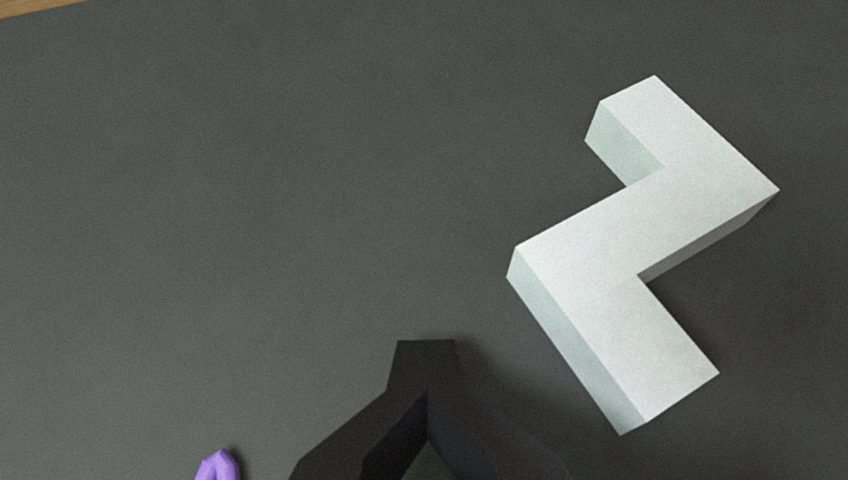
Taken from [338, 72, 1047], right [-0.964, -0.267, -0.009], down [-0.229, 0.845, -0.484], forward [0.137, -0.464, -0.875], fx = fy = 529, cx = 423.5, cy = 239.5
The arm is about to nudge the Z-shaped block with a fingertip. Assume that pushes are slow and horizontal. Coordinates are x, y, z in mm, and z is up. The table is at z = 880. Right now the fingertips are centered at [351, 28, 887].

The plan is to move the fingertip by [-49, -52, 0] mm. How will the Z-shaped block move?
It slides along with almost no turn.
